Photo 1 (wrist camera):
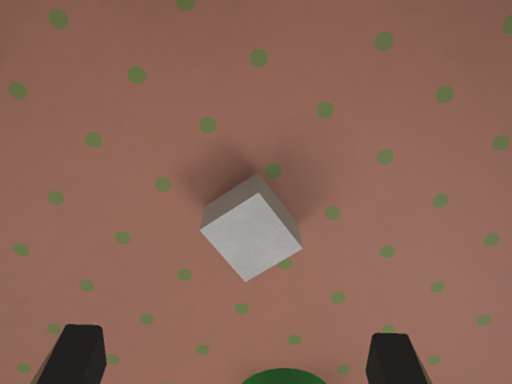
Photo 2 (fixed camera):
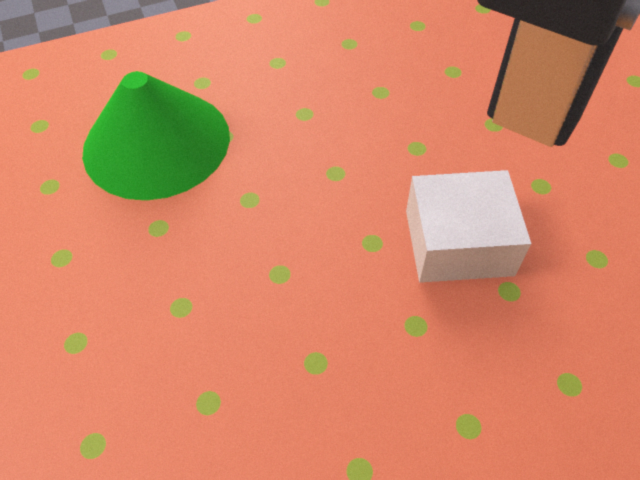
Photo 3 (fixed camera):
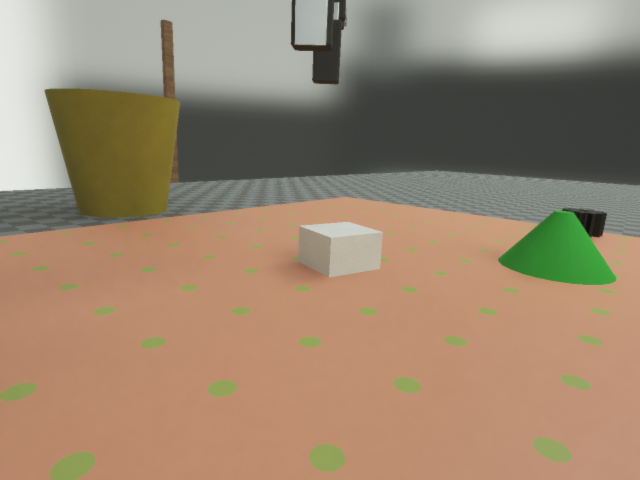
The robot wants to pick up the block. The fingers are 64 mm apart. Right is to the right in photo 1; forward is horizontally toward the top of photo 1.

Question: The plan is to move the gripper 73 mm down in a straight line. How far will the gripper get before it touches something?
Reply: All the way
